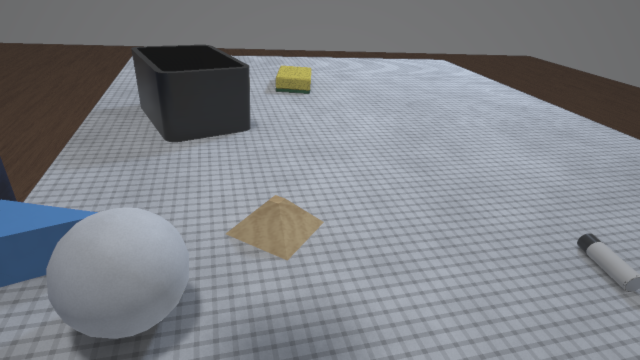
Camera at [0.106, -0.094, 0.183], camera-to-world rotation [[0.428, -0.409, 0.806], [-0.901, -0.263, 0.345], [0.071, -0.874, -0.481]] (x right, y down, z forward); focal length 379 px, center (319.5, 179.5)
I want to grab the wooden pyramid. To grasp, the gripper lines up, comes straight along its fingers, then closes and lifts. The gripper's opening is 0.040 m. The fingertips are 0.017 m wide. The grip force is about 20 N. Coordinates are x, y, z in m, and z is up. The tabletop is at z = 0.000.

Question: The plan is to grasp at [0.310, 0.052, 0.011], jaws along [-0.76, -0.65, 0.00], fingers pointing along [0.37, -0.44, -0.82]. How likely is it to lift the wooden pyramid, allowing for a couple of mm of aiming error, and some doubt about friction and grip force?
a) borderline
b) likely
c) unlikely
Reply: c
